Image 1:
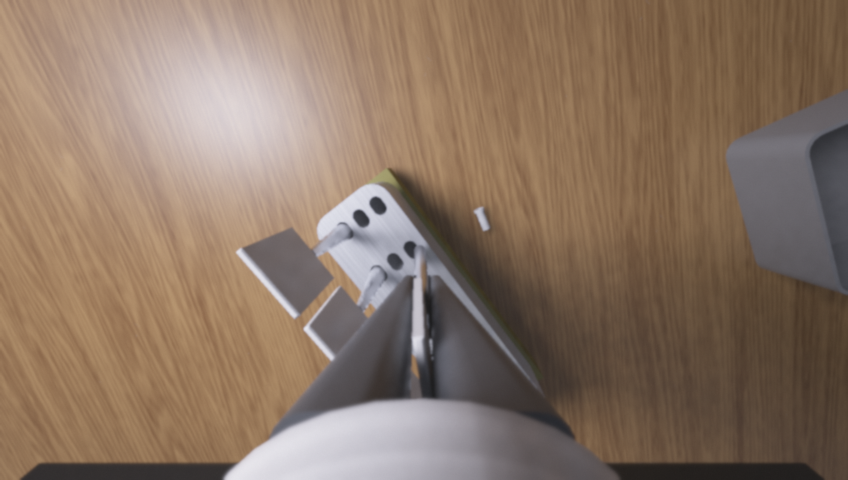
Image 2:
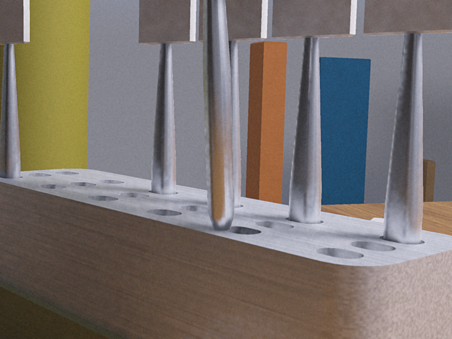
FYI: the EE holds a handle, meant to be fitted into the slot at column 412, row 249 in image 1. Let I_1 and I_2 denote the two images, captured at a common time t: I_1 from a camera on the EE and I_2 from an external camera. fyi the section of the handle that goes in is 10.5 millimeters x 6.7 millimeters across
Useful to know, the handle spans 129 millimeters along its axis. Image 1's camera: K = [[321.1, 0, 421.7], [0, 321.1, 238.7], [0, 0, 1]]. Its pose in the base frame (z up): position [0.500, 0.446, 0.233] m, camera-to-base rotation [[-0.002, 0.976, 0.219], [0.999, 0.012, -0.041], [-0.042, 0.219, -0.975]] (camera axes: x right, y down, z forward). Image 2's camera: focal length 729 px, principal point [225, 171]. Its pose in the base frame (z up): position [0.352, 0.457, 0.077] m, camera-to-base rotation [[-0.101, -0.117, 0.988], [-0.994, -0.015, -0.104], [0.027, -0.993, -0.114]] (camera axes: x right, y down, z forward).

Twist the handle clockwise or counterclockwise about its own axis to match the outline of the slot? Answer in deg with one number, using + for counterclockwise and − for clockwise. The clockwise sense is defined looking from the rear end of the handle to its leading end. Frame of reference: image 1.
29
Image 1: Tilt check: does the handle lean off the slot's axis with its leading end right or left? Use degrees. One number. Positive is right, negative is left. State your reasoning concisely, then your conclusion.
Leading end at [420, 251]
50 mm back along its center line: [421, 278]
If it were straight, that would be at [415, 278]
The difference has a component of 6.1 px right
At about 2.09 px/mm, that's 6.1 / 2.09 = 2.9 mm
Its rear end leans asin(2.9 / 50) = 3° that way, so its leading end points left
Answer: -3
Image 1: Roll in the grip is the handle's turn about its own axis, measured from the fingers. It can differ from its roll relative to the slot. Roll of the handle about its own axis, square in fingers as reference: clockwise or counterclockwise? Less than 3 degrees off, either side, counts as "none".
Counterclockwise
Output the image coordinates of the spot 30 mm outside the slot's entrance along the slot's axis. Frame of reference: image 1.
[407, 263]
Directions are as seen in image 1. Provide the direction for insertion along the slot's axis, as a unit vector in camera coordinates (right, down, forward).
[0.04, -0.22, 0.97]
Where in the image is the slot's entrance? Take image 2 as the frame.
[240, 230]
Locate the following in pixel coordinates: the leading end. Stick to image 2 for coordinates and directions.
[221, 228]
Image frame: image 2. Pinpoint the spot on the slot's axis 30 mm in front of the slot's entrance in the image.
[244, 122]
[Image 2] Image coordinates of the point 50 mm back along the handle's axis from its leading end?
[215, 47]
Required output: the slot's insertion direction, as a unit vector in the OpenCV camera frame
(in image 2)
[-0.03, 0.99, 0.11]
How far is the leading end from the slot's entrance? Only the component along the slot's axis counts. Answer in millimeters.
0.3 mm
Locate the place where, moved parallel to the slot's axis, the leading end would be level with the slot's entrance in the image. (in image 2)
[221, 229]
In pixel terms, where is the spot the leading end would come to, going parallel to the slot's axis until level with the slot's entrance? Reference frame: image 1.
[420, 251]
